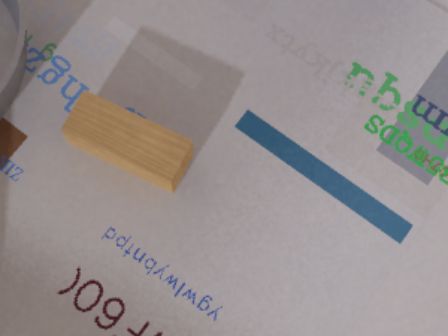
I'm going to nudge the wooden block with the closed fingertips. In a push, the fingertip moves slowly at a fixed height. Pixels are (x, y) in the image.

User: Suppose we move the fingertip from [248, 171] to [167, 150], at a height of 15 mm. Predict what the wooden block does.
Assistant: It slides along with almost no turn.
